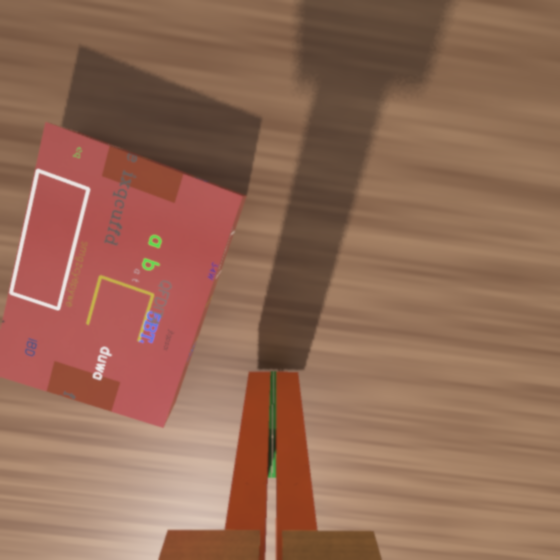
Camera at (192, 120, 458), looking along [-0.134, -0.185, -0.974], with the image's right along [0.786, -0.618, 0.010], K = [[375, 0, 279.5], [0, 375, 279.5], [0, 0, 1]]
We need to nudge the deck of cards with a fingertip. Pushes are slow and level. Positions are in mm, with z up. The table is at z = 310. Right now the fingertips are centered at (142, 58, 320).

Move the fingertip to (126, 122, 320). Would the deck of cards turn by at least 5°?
No.
